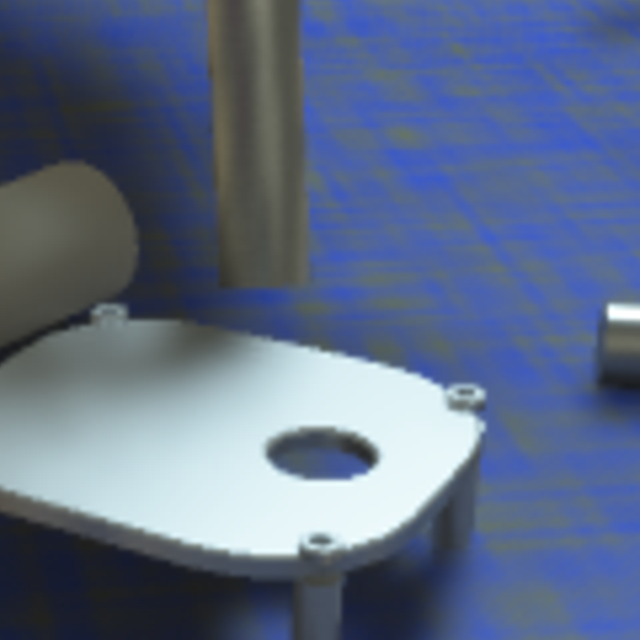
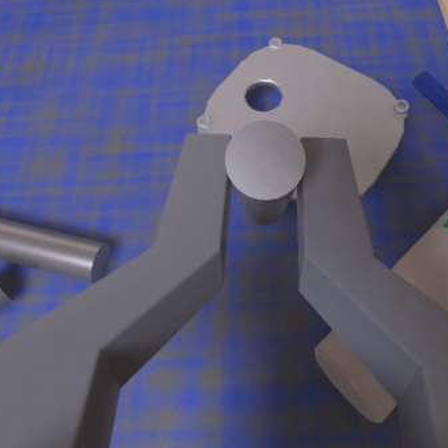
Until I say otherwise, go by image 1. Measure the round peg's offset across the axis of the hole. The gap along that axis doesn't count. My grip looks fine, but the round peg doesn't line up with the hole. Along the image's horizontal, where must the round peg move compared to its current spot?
To the right of it.
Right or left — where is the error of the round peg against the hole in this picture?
Left
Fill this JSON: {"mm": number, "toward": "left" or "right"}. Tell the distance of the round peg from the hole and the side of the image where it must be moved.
{"mm": 7.8, "toward": "right"}
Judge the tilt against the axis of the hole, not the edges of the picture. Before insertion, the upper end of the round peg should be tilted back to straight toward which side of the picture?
Right
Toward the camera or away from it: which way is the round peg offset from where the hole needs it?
Away
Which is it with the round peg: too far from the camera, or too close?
Too far from the camera, 38.9 mm.
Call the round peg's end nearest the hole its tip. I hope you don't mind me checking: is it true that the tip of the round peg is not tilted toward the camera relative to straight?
No
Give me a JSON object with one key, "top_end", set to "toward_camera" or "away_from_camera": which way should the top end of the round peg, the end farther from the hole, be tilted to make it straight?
{"top_end": "toward_camera"}
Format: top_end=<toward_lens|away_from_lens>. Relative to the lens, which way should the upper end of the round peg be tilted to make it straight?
top_end=toward_lens
